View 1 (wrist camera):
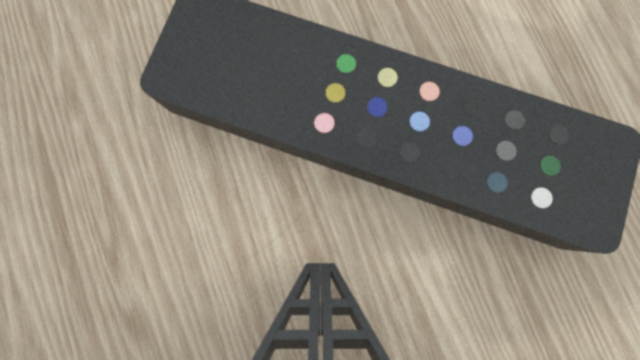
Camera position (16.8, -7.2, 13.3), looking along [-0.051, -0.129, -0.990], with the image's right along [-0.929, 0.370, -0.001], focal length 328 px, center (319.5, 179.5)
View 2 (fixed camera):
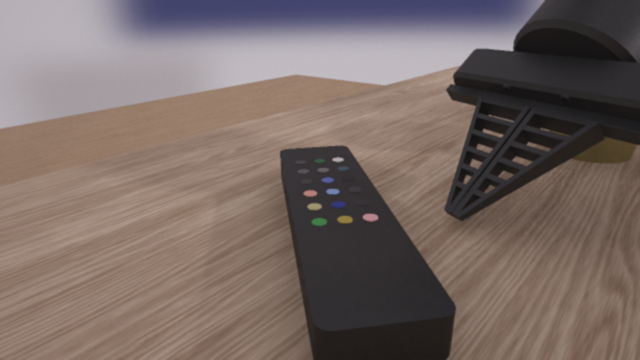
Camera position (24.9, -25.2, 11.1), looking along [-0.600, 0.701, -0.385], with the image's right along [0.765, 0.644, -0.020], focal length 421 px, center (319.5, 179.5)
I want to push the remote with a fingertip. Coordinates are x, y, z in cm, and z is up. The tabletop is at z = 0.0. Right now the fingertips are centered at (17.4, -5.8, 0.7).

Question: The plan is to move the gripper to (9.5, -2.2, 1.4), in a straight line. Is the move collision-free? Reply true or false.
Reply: true
